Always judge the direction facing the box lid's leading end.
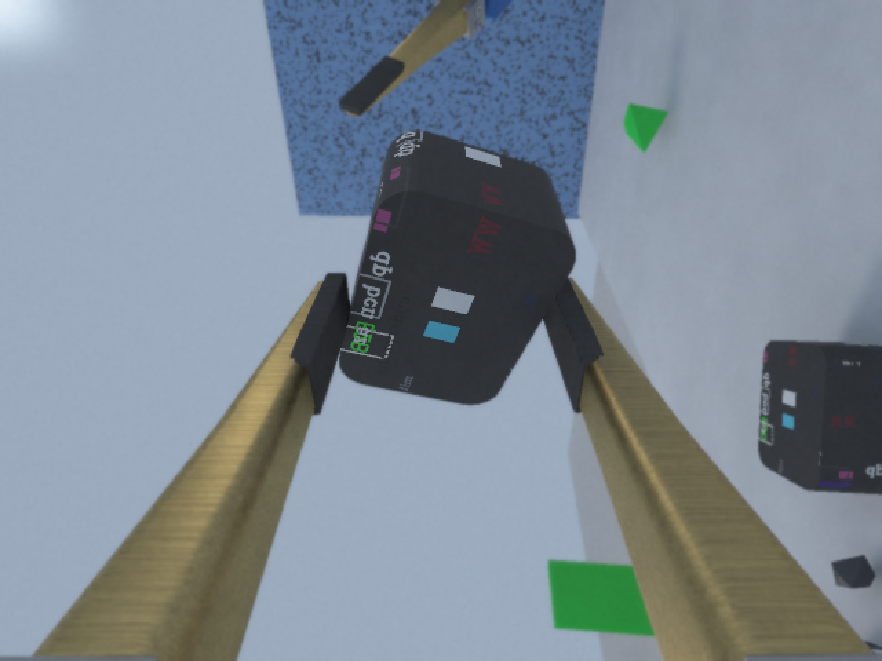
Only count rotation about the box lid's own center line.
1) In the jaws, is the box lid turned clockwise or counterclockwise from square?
counterclockwise

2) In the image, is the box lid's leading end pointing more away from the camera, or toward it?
away

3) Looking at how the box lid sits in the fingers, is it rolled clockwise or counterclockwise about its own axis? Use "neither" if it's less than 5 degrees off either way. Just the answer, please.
counterclockwise
